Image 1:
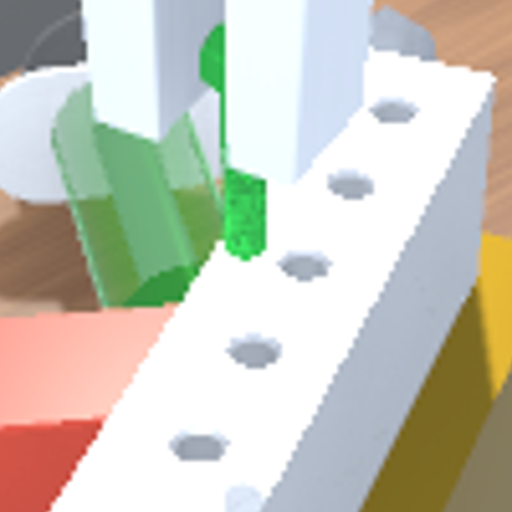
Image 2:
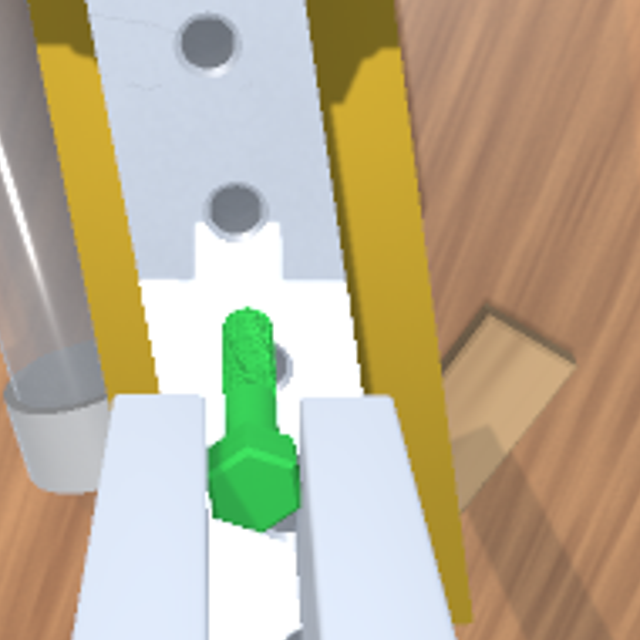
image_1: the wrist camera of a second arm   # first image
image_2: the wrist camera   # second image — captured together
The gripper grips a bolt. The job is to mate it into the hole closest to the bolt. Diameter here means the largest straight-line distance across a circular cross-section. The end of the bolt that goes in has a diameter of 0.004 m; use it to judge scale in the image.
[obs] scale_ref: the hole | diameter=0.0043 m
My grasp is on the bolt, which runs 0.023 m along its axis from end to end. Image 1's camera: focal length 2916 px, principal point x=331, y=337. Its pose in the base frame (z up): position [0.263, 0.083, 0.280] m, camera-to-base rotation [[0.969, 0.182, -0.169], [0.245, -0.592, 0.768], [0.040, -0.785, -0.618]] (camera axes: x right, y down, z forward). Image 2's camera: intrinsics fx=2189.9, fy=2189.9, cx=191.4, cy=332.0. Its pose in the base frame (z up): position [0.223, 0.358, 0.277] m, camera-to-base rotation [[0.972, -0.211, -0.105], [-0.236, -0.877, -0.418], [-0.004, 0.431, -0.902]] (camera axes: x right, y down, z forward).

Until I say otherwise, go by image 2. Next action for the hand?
Tilt the bolt's tail end 4.1° towards the camera, pivoting on its tip. Shift the bolt 0.5 mm left and 3.6 mm towards the camera. Then push it straight in.
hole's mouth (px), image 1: x=253, y=350
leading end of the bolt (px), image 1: x=245, y=247
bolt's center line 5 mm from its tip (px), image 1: x=244, y=204
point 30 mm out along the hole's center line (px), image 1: x=261, y=81
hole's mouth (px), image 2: x=235, y=212
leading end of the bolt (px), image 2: x=247, y=328
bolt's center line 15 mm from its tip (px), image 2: x=251, y=432
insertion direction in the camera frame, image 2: [0.00, -0.43, 0.90]
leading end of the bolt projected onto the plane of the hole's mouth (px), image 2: x=243, y=252
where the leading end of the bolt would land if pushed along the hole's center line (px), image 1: x=241, y=373
